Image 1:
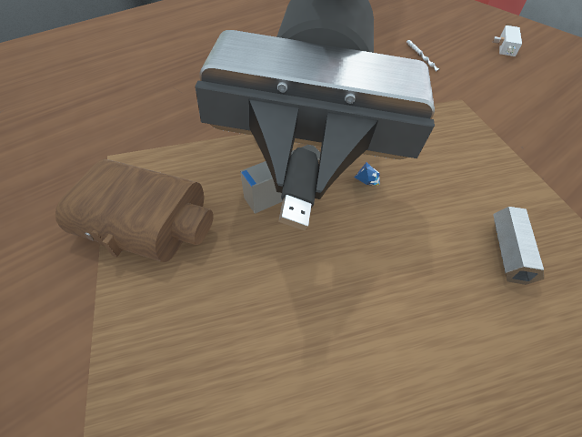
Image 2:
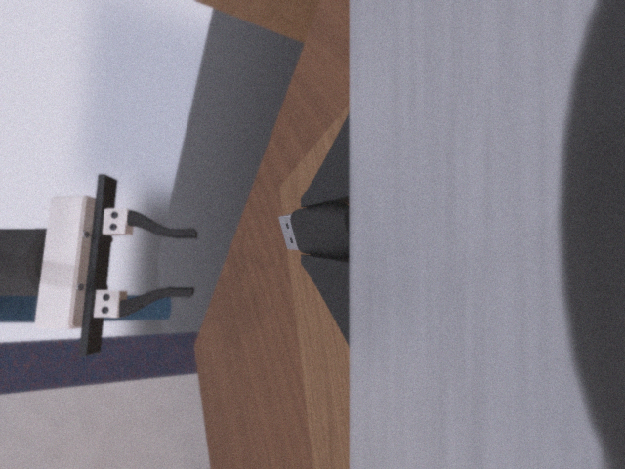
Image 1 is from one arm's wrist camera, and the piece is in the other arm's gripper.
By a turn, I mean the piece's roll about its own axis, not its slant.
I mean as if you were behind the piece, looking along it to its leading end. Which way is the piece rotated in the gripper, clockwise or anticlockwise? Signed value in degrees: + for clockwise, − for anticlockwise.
-17
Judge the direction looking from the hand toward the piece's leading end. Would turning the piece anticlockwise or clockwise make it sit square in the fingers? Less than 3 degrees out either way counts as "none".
clockwise
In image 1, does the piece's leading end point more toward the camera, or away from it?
toward
